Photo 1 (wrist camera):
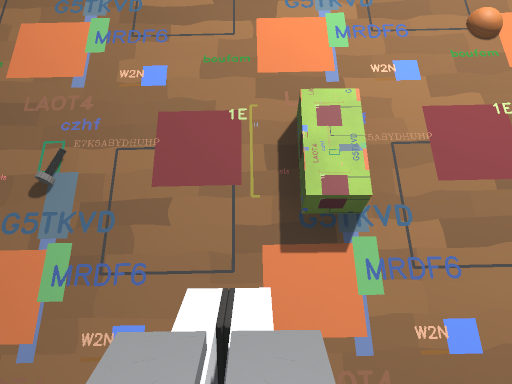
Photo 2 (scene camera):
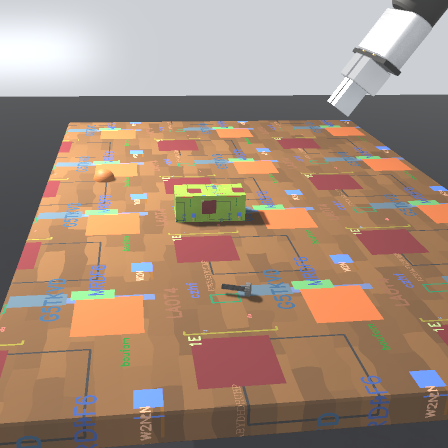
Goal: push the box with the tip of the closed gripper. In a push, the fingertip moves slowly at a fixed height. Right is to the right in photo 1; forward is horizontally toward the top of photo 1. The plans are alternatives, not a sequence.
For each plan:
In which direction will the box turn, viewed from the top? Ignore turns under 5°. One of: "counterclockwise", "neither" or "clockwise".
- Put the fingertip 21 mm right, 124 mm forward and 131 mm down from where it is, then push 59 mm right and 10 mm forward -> counterclockwise
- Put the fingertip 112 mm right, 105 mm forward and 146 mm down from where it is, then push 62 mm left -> clockwise
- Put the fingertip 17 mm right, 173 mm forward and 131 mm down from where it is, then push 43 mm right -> clockwise
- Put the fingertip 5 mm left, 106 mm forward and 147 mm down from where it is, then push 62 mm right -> counterclockwise
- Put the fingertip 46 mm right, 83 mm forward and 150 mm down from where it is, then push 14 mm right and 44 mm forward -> neither
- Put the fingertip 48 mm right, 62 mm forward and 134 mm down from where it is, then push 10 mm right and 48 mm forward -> neither
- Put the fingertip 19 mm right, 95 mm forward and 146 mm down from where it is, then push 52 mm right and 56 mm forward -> counterclockwise
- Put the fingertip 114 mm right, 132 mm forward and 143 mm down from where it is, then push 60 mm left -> clockwise
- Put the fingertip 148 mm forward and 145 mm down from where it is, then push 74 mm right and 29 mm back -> counterclockwise
